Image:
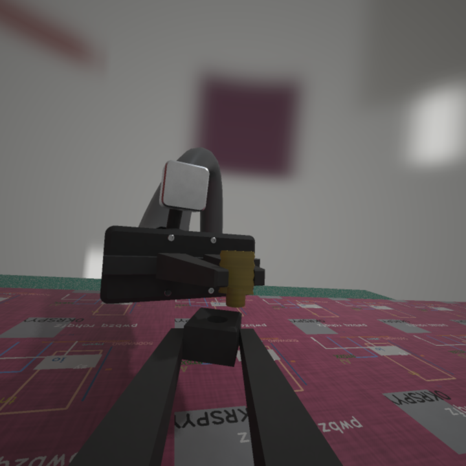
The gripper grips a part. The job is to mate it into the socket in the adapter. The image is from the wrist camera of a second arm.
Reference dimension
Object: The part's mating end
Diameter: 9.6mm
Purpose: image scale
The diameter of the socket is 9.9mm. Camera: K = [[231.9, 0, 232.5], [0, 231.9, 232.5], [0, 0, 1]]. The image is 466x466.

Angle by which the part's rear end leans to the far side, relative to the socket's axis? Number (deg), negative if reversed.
3
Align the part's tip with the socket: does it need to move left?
yes
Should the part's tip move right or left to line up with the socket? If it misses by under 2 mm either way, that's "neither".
left
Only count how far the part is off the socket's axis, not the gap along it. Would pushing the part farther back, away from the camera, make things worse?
Yes
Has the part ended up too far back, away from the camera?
Yes
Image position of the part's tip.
[235, 305]
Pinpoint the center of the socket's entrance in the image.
[216, 318]
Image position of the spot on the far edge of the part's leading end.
[235, 303]
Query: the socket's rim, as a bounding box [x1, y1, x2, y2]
[206, 315, 227, 322]
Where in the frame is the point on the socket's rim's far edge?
[217, 315]
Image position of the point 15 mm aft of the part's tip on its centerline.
[236, 274]
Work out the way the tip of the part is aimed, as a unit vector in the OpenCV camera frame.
[-0.04, 1.00, -0.07]
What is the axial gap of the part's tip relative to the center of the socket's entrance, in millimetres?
6.2
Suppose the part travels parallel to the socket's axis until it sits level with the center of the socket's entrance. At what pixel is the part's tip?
[234, 318]
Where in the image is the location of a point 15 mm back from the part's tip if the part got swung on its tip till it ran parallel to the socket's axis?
[237, 274]
